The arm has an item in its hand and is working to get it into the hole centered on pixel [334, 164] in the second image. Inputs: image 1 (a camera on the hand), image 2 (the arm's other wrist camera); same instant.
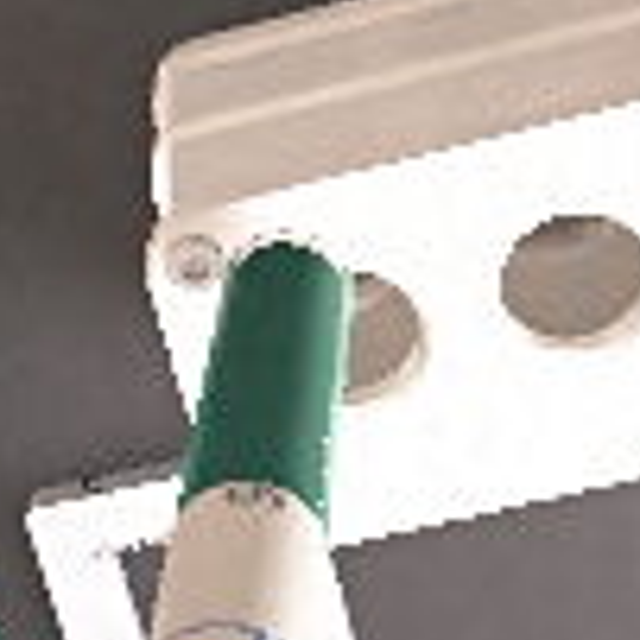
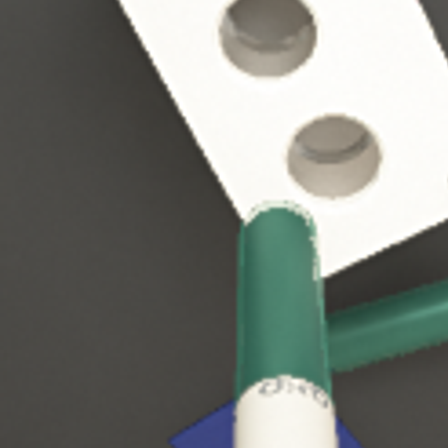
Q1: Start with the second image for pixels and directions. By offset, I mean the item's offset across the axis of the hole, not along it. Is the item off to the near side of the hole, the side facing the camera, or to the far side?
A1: far

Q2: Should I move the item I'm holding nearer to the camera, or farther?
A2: I should move it nearer.

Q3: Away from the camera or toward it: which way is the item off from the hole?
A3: away

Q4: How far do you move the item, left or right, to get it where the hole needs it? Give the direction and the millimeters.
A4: 10.3 mm right

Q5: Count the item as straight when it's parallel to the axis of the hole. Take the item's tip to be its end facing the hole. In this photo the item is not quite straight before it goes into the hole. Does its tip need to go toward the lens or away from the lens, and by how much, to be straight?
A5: Away from the lens, 6°

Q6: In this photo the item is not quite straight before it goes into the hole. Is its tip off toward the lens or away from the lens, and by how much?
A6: Toward the lens, 6°

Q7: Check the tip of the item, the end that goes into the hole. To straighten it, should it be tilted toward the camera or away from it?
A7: Away from it
